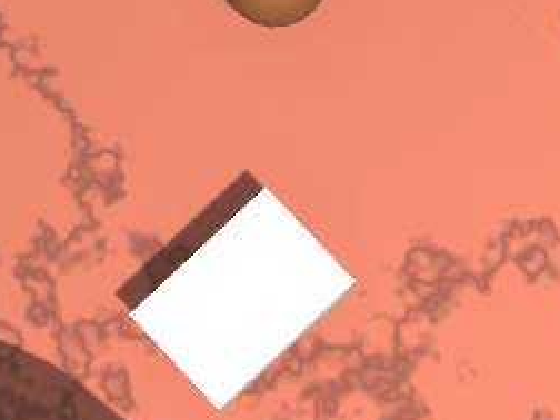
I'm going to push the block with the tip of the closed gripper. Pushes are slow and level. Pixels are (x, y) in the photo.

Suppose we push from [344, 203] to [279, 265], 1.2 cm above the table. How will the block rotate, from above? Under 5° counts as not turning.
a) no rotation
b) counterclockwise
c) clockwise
a
